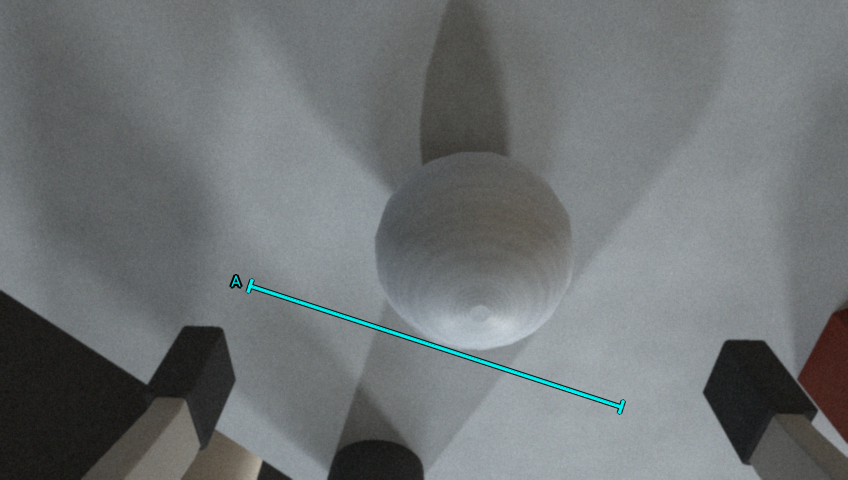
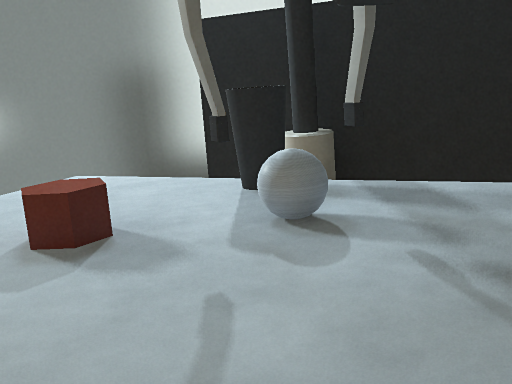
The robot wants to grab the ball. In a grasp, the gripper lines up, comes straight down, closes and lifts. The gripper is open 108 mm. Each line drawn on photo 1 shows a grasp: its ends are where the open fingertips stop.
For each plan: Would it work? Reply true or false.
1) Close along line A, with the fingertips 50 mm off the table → false
